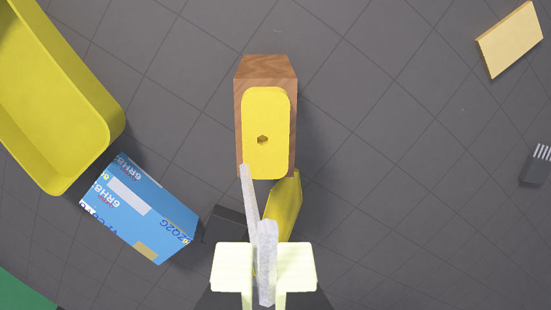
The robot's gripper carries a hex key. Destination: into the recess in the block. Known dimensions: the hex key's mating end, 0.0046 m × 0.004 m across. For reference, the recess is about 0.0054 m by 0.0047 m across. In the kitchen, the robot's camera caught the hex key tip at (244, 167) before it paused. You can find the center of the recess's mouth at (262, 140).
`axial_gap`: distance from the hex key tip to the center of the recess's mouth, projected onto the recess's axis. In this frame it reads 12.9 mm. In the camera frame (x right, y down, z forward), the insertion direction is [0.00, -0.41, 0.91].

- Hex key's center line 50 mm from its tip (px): (259, 253)
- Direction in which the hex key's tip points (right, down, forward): [-0.14, -0.41, 0.90]
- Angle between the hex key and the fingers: 7.8°
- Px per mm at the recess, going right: 2.3
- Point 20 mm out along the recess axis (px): (262, 161)
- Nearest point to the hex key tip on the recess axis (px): (262, 153)
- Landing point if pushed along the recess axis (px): (245, 153)
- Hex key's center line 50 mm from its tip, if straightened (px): (234, 254)
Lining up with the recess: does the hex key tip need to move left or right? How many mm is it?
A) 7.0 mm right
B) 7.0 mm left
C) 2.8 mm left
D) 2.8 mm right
A
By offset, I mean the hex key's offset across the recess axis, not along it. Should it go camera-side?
Yes.
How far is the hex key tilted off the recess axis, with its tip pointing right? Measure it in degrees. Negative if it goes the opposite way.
-7.8
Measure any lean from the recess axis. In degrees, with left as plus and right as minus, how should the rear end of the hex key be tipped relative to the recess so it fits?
+7.8°
